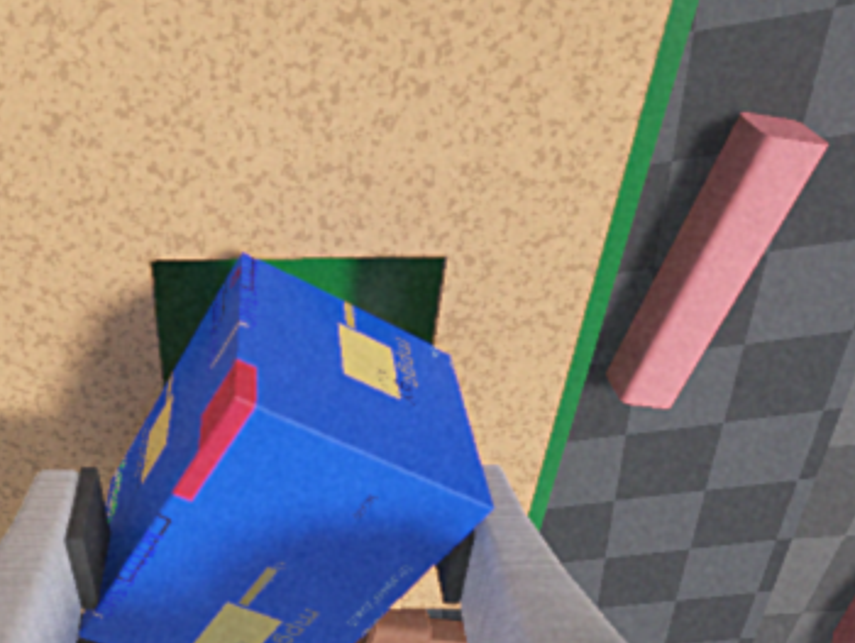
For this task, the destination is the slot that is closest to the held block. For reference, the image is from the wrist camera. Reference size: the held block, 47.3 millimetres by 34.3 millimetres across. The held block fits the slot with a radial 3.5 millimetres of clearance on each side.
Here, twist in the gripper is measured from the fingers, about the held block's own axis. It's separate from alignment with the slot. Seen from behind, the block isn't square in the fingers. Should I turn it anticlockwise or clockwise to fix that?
anticlockwise
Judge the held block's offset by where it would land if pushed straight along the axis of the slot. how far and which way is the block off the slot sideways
4.1 mm left
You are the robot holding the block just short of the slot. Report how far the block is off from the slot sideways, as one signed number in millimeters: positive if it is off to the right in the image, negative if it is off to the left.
-4.1 mm
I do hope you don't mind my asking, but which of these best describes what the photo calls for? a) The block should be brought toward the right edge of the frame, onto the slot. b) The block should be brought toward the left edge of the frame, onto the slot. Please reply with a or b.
a
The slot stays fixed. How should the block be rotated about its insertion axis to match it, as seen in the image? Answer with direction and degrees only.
counterclockwise 29 degrees
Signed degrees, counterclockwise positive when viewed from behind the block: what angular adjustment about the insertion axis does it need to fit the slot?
+29
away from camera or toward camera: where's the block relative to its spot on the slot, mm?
toward camera, 0.8 mm
